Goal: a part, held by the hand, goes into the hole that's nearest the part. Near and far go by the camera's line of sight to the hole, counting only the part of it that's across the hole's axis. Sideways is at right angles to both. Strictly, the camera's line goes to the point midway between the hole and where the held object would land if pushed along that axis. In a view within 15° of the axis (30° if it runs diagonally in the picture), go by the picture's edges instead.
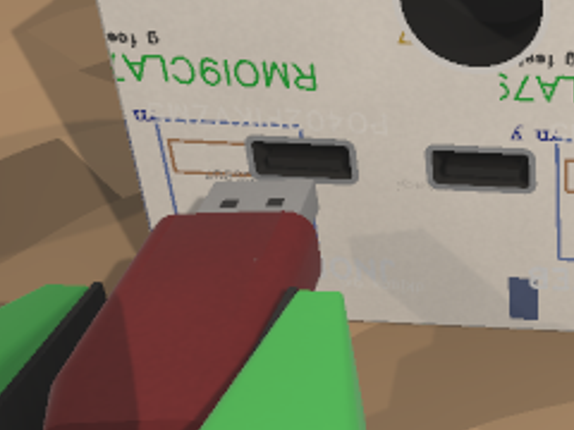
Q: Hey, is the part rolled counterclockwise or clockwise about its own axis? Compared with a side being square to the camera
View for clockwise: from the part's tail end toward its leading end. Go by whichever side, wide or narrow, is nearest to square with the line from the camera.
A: Counterclockwise
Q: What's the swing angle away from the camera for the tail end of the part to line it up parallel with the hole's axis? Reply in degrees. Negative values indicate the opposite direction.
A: 4
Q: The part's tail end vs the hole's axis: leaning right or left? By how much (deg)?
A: 4° right
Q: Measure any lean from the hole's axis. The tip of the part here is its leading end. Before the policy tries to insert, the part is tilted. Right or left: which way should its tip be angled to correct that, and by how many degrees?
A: Right, 4 degrees
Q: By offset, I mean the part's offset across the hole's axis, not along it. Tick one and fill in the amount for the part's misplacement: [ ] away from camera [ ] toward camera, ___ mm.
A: Away from camera, 0.9 mm
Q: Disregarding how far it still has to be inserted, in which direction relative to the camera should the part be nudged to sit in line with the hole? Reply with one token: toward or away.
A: toward
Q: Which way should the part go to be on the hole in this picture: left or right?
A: right
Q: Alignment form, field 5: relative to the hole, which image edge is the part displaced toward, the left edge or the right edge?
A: Left edge
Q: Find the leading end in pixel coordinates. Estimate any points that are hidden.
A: [267, 195]
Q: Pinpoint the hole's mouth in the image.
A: [302, 160]
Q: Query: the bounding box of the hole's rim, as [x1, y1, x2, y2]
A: [250, 140, 352, 179]
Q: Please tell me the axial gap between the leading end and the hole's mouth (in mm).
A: 8.6
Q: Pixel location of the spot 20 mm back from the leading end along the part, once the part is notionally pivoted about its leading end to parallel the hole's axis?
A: [201, 292]
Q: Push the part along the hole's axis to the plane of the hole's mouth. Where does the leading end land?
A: [291, 160]
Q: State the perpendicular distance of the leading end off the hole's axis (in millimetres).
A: 1.4
